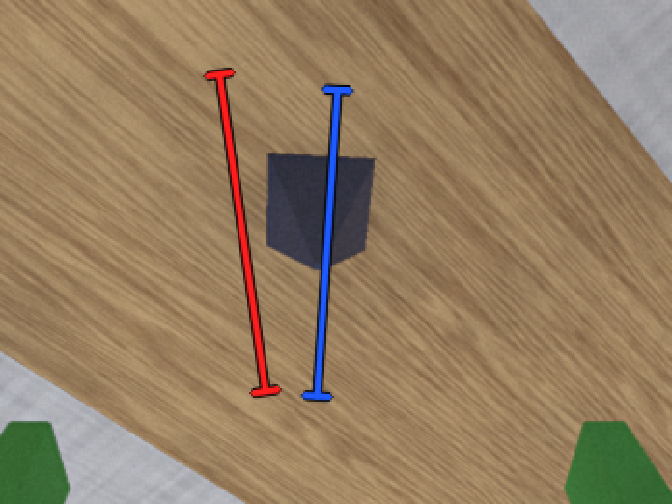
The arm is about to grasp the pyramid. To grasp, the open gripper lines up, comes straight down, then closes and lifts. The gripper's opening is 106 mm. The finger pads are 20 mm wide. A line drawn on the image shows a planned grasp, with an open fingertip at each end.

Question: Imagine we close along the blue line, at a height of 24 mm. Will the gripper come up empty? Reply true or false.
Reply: false
